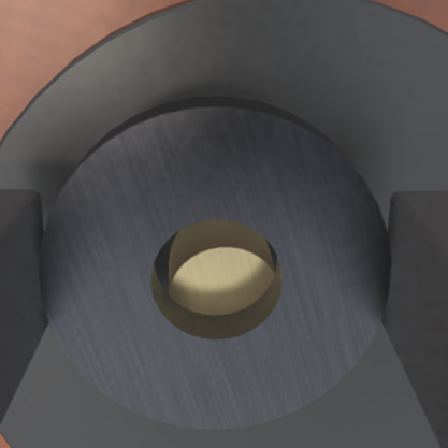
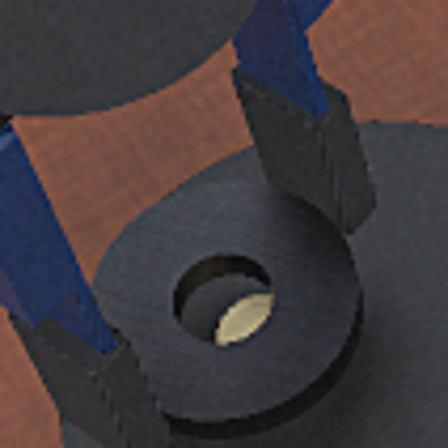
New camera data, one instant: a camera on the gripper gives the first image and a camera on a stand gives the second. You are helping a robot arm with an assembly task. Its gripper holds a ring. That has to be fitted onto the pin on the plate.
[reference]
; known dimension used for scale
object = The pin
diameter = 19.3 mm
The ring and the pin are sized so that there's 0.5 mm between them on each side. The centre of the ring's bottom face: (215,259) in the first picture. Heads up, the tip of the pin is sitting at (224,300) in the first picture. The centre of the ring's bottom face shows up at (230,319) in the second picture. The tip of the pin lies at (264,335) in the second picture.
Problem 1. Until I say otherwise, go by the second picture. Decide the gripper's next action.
Shift the ring 6 mm to the right and 5 mm nearer to the camera. Then guide it straight on.

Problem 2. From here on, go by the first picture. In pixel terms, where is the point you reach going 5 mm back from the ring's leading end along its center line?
(216,272)

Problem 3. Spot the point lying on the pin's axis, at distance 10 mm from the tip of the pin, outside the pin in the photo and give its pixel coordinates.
(228,328)

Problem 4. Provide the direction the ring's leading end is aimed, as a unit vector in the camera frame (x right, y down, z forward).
[-0.04, -0.36, 0.93]

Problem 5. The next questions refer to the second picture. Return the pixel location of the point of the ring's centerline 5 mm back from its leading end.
(226,306)

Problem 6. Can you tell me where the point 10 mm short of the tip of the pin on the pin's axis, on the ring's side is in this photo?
(257,309)

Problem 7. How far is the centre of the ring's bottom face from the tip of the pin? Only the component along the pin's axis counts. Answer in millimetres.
1 mm

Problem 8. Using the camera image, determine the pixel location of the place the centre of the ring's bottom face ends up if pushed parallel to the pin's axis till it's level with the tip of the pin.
(230,320)

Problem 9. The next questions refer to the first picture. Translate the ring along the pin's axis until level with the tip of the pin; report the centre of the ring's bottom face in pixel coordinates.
(215,258)

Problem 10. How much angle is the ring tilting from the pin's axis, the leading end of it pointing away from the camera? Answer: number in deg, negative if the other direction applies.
0

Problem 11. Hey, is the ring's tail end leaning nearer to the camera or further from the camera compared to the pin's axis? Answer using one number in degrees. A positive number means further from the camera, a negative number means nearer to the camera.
0
